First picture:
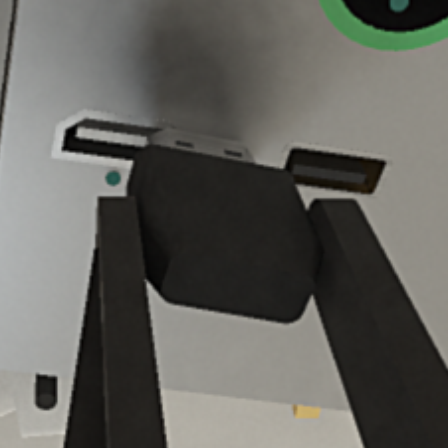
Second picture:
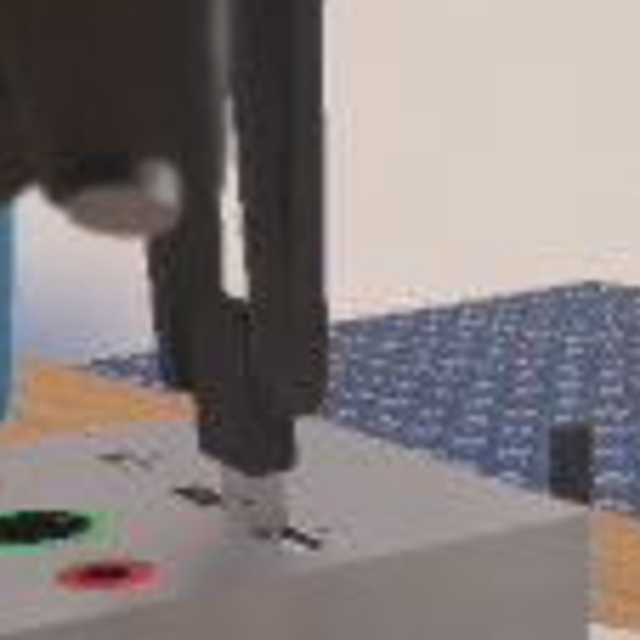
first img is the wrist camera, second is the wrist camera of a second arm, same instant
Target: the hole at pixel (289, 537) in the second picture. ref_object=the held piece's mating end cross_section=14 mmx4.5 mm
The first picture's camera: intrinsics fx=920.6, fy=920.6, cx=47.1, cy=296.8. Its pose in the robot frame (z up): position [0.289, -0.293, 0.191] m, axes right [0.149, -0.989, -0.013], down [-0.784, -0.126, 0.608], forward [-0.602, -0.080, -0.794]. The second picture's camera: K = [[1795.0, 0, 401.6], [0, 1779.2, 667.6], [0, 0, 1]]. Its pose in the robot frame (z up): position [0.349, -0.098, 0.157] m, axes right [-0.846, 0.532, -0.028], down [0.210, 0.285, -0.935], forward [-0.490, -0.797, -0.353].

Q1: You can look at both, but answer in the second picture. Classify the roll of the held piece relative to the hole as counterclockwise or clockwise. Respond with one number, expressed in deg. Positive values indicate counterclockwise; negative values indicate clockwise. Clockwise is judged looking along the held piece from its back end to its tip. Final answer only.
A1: -3
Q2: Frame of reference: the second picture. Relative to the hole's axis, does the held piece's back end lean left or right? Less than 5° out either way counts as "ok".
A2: ok
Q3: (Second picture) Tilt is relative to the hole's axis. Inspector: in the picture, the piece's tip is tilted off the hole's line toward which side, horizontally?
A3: Right
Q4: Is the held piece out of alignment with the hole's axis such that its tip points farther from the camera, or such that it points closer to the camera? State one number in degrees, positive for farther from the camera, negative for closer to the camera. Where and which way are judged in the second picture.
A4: 1
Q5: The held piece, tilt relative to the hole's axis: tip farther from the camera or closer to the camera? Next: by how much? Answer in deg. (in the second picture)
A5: 1° farther
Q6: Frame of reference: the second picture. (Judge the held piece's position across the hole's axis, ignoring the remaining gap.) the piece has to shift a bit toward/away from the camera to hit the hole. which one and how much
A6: toward, 8.6 mm
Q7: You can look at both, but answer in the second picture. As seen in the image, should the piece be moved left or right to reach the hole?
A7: Right
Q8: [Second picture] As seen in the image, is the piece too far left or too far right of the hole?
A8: Too far left
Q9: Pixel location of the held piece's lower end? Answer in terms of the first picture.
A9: (199, 150)
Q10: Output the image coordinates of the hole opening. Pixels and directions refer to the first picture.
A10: (121, 141)
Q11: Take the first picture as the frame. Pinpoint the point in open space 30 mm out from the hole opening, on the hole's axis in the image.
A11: (136, 283)
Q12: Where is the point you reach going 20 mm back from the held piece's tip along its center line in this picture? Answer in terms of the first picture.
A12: (221, 231)
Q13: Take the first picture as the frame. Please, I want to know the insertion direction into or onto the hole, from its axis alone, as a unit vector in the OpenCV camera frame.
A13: [0.01, -0.61, 0.79]
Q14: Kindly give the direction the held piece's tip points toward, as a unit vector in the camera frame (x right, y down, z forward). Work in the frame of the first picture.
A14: [0.01, -0.58, 0.82]
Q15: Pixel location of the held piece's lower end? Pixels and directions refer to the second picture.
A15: (253, 520)
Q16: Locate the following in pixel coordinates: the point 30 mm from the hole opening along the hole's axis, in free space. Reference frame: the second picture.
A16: (278, 322)
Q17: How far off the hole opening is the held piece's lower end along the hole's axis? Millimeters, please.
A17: 0.3 mm
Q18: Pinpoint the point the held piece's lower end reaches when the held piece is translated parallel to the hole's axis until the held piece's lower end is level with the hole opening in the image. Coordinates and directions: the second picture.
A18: (253, 522)
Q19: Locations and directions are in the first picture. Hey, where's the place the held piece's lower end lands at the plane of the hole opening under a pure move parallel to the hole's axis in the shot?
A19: (199, 149)
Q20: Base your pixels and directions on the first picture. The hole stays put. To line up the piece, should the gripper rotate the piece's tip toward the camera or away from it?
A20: Rotate the tip 2° toward the camera.
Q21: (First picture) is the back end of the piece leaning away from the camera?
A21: no
